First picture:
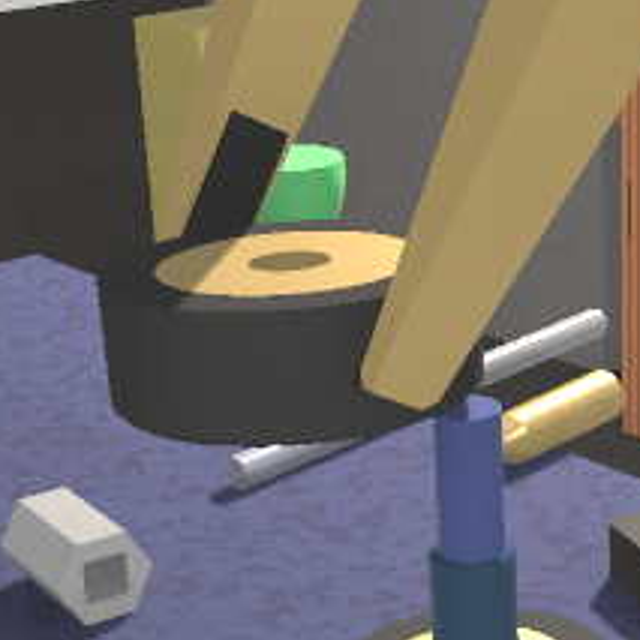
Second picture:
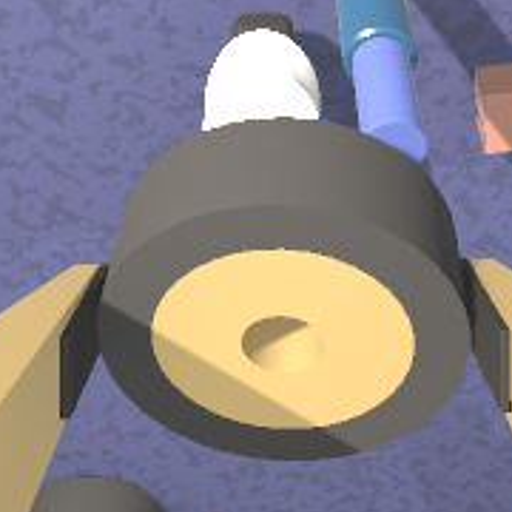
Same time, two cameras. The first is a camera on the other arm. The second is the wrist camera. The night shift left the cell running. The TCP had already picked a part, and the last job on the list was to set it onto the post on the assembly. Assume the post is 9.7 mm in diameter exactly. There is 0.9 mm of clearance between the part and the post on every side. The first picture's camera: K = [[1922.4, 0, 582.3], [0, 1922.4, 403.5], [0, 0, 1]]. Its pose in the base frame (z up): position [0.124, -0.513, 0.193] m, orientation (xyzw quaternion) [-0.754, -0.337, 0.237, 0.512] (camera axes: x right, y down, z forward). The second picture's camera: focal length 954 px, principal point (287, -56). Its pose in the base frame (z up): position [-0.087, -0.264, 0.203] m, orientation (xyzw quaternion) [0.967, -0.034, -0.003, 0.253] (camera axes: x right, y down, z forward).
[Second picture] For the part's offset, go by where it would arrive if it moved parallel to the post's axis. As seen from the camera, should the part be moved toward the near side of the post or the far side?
near
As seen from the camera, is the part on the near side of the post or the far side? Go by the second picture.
far
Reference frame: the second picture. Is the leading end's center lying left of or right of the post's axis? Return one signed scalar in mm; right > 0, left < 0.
-17
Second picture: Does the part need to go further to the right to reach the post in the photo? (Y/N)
Y
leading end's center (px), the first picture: (300, 387)
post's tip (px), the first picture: (467, 407)
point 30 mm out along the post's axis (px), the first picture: (459, 199)
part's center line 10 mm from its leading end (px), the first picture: (294, 318)
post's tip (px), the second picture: (394, 148)
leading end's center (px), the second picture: (288, 245)
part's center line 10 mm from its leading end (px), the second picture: (285, 297)
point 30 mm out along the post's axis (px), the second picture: (422, 314)
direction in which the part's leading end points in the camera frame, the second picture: [0.05, -0.48, 0.88]
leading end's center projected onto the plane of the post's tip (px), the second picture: (288, 233)
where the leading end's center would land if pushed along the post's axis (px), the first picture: (301, 404)
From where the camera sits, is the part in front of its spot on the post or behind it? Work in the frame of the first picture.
behind
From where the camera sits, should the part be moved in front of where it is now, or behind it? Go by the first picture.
in front
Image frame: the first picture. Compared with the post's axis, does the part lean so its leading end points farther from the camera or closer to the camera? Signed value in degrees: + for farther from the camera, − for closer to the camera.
-3.3
